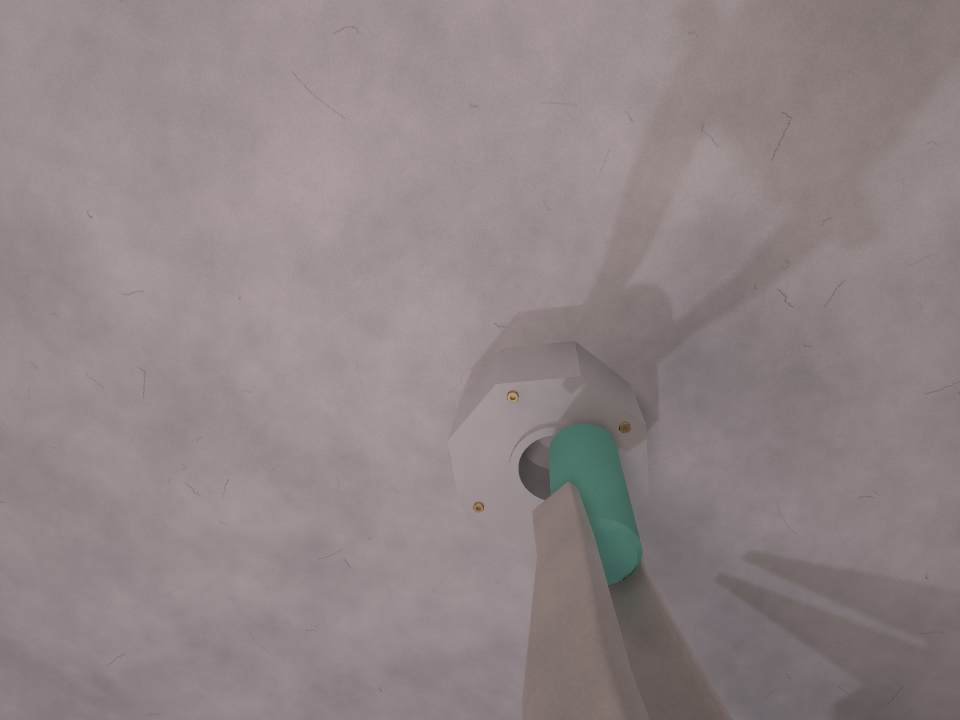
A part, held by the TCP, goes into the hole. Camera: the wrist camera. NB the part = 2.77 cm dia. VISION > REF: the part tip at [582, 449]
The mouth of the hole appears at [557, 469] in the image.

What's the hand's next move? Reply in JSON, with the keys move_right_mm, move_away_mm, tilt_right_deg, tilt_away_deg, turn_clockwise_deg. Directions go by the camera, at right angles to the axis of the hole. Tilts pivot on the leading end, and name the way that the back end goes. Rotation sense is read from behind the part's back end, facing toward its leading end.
{"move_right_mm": -11.1, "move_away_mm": 9.9, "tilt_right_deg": 0, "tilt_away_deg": -3, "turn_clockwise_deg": 0}
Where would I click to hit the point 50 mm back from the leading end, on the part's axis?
[594, 534]
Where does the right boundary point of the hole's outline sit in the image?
[596, 466]
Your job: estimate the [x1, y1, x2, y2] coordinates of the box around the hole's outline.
[518, 435, 596, 502]
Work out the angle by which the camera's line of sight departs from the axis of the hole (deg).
33°
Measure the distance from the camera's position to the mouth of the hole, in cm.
24.0 cm
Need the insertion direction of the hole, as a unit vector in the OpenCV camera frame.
[0.10, -0.36, 0.93]
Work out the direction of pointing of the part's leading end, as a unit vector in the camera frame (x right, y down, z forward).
[0.09, -0.41, 0.91]
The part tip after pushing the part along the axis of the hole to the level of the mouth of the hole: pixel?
[581, 447]
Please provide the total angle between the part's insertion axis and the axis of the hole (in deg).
3°
